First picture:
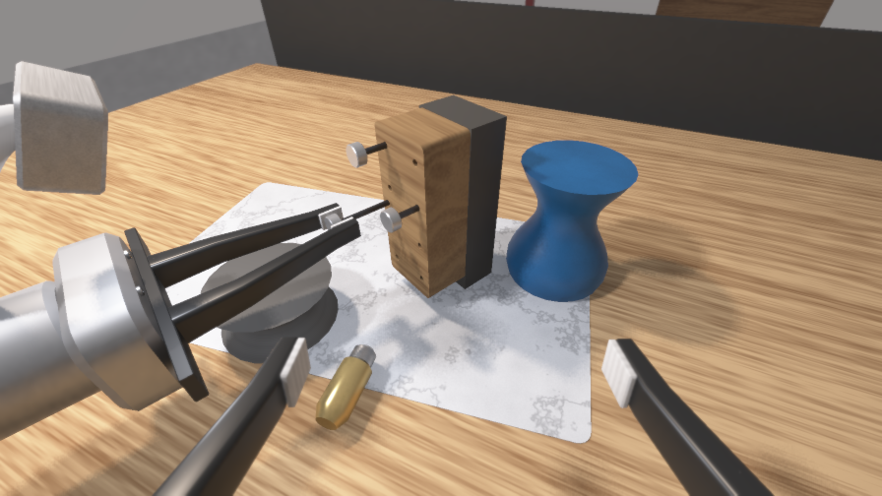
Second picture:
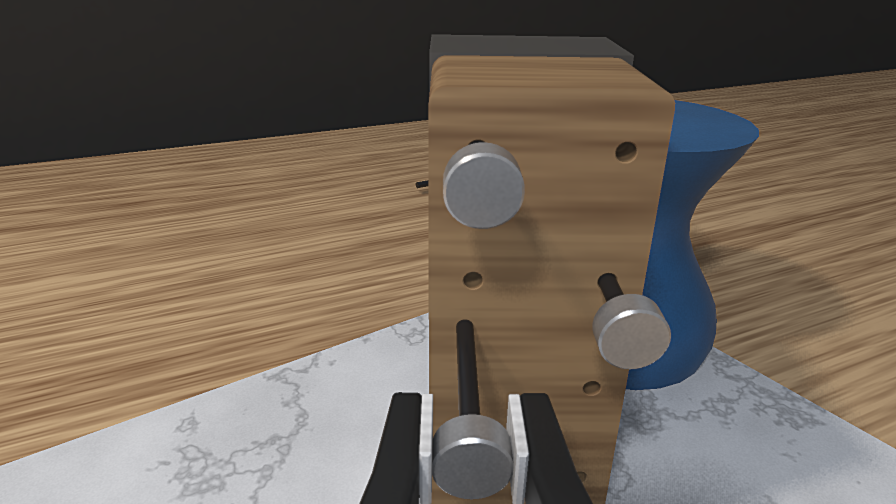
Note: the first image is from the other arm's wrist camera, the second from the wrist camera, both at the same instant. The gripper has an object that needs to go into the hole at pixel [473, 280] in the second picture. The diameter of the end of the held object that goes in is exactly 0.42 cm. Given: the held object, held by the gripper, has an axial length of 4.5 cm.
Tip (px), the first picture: (388,202)
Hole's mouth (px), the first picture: (389,188)
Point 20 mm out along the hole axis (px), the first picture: (364,198)
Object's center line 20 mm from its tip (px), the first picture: (363,212)
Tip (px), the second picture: (464,326)
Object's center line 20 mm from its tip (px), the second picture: (467,379)
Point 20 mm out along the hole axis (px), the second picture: (477,329)
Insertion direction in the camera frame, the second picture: [-0.01, -0.45, 0.89]
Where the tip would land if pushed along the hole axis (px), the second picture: (464,323)
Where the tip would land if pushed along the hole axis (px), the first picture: (390,201)

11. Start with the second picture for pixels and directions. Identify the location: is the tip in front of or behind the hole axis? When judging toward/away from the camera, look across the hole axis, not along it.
Behind

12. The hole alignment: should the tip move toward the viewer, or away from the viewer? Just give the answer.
Toward

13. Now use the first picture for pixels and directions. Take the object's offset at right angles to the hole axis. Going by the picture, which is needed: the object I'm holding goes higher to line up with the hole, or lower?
higher

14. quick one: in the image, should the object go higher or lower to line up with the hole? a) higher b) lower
a

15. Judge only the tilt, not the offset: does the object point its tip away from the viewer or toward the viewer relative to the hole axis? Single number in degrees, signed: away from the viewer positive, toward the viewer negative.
0
